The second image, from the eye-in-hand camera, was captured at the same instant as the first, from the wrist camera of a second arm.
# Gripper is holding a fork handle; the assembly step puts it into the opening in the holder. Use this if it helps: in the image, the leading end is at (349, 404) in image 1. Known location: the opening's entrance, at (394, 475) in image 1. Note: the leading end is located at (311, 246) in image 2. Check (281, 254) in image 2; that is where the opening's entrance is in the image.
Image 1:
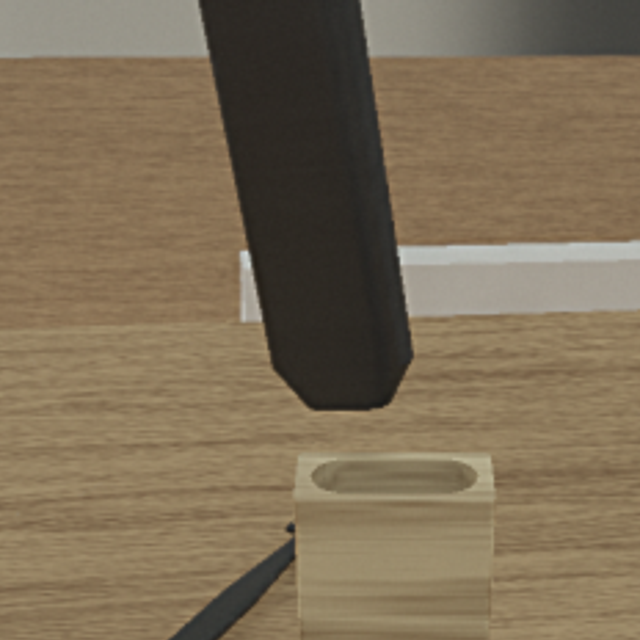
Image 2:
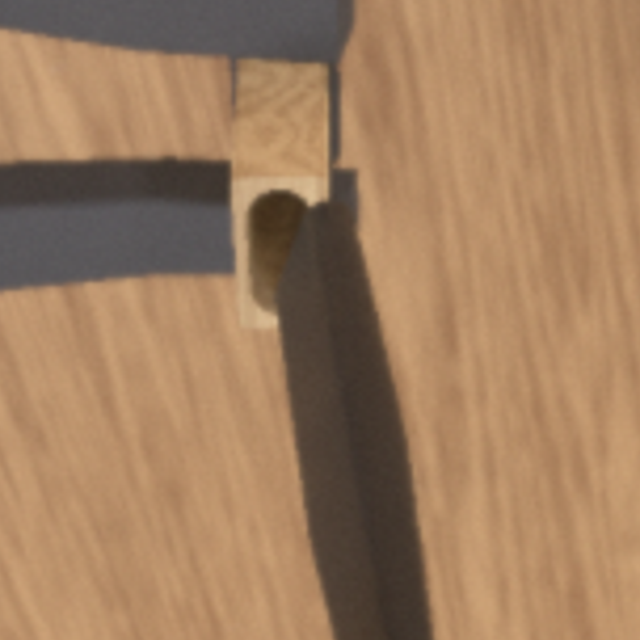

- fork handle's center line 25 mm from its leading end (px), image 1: (298, 112)
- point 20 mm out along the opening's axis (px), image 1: (394, 256)
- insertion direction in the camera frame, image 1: [0.00, 0.83, 0.56]
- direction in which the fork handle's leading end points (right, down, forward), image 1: [0.15, 0.86, 0.49]
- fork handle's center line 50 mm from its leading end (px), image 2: (355, 478)
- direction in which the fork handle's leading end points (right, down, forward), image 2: [-0.10, -0.55, 0.83]
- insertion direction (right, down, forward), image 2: [-0.02, -0.67, 0.74]
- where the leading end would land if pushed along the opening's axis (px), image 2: (312, 219)
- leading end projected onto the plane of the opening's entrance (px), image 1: (350, 459)

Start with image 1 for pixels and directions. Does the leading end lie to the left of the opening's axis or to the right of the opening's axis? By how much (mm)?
left, 4.0 mm

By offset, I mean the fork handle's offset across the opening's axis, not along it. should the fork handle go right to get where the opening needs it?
yes

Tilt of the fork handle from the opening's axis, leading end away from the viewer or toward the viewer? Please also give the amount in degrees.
toward, 5°

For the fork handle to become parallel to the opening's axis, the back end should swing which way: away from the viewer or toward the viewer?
toward

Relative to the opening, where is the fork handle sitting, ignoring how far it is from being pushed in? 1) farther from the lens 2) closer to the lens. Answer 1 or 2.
1

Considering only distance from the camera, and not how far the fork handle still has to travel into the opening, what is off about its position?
It is too far from the camera

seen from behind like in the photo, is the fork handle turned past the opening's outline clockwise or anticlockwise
clockwise

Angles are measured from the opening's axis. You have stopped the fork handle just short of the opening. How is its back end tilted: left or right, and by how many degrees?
Left, 9°
